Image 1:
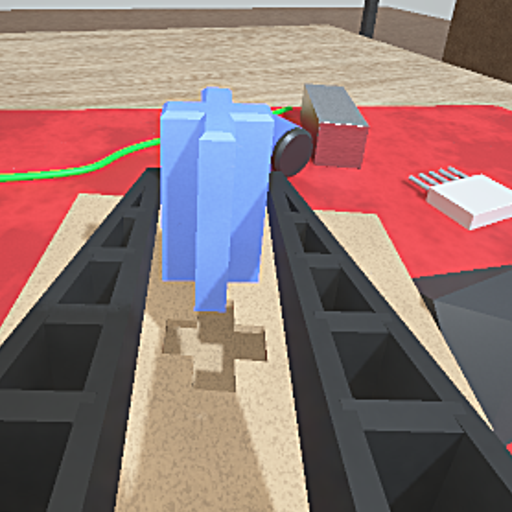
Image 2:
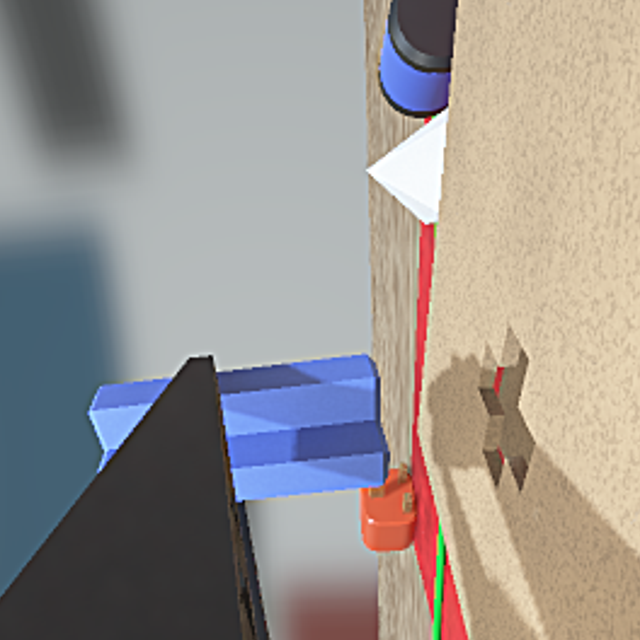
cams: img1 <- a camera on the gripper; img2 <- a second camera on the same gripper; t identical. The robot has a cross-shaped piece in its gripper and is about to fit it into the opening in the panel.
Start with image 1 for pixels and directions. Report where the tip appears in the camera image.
[210, 273]
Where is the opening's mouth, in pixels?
[215, 339]
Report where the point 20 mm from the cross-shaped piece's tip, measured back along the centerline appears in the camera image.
[212, 211]
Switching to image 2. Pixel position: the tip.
[378, 422]
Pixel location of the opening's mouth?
[502, 411]
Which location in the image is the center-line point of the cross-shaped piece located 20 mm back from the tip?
[264, 435]
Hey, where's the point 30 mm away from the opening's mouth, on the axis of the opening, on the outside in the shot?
[320, 422]
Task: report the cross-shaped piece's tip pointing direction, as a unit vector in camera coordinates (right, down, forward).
[0.99, -0.11, -0.07]
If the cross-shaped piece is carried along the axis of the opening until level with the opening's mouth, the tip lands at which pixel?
[496, 415]
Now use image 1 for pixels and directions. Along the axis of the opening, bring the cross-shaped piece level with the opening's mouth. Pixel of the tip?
[206, 332]
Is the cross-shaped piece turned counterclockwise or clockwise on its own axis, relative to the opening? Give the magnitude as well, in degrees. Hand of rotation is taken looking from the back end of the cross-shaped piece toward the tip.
2 degrees counterclockwise
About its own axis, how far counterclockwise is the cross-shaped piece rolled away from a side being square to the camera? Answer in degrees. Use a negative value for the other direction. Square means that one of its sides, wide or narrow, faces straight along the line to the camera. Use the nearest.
2
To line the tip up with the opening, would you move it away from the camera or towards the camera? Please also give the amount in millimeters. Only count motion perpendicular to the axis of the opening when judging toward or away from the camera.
1.9 mm towards
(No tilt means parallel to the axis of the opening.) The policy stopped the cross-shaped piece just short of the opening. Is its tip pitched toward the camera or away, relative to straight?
Its tip is pitched away from the camera.
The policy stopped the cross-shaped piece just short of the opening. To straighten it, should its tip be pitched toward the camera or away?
Its tip should be pitched toward the camera.
